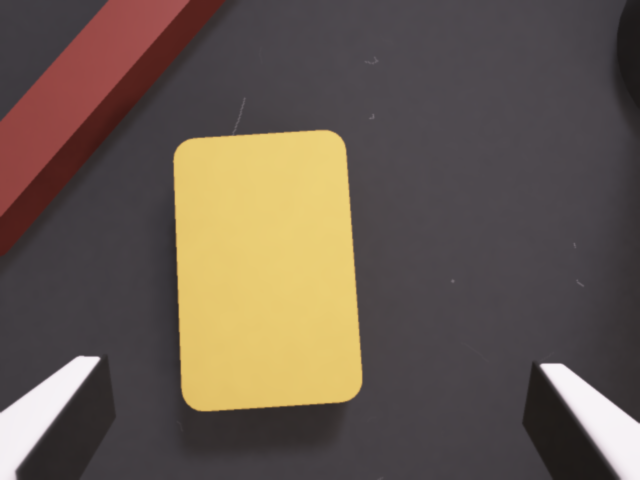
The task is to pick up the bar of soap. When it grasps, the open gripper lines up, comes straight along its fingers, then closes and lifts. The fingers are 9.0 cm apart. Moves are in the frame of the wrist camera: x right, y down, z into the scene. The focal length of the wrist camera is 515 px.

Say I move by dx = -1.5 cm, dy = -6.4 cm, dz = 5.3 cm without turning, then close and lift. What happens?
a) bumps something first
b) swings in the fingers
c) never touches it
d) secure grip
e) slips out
c
